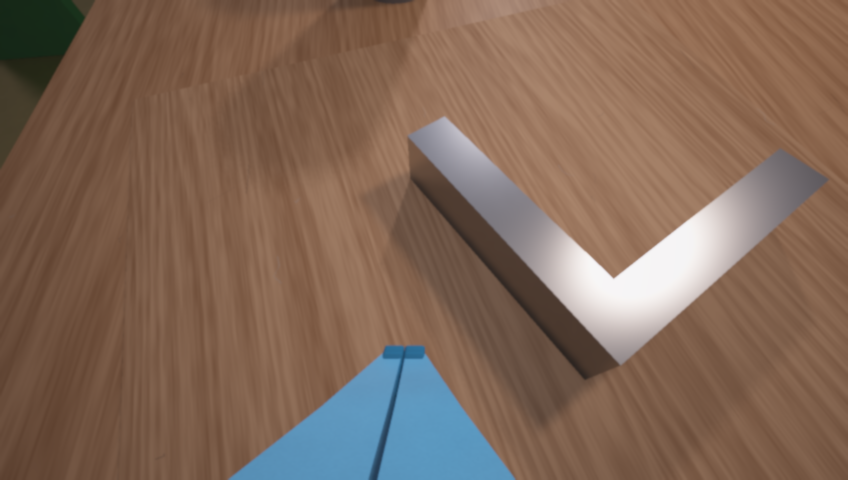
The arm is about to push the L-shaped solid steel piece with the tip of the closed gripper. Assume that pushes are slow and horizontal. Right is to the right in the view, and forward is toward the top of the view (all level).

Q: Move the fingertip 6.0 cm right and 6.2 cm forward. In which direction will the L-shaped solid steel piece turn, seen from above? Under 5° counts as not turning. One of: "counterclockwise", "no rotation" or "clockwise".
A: clockwise

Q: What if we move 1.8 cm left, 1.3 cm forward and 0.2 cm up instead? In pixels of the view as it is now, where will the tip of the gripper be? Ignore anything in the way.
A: (362, 326)
